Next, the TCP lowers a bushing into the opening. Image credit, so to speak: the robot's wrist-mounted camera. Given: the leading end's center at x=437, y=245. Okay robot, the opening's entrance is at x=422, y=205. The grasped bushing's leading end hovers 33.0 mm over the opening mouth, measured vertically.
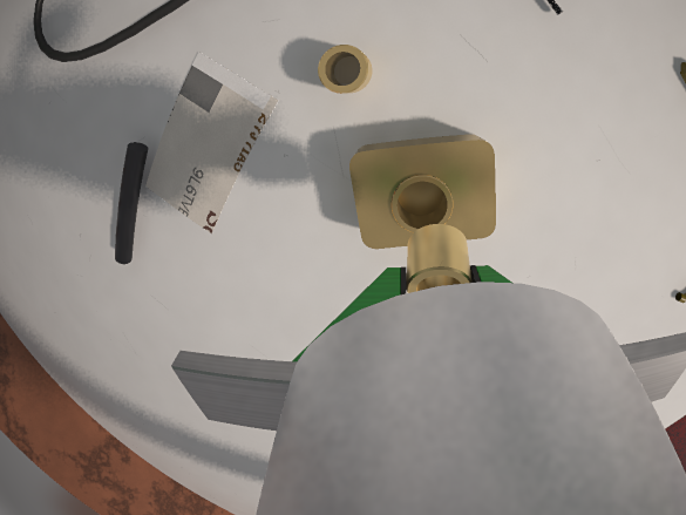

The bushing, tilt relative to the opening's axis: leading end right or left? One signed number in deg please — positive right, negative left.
6
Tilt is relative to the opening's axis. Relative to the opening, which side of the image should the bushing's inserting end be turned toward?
Left
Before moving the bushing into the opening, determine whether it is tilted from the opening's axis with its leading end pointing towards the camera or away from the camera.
Towards
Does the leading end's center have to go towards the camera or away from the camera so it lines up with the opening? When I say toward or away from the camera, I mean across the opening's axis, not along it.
Towards
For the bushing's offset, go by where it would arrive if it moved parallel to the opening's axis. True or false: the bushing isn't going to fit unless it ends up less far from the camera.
True
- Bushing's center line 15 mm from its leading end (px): x=438, y=279
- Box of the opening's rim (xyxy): [397, 181, 447, 228]
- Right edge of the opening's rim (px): x=447, y=201
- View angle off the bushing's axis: 46°
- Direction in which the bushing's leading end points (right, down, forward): [0.04, -0.72, 0.69]
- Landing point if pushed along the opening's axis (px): x=430, y=212
